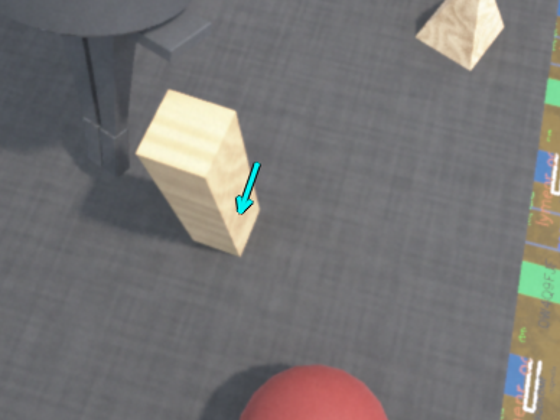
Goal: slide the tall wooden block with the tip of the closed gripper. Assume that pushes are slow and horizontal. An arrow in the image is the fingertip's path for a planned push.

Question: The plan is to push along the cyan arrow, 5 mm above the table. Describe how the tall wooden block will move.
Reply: It slides, and turns clockwise by about 15° (seen from above).
